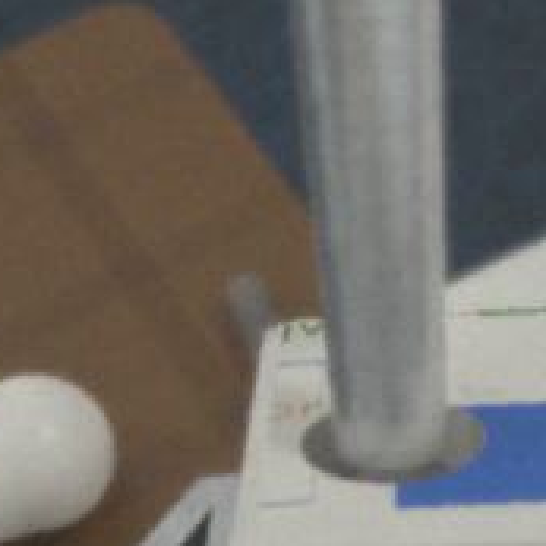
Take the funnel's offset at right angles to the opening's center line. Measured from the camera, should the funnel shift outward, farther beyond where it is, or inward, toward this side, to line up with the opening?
Outward

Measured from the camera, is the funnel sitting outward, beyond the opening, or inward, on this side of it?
Inward
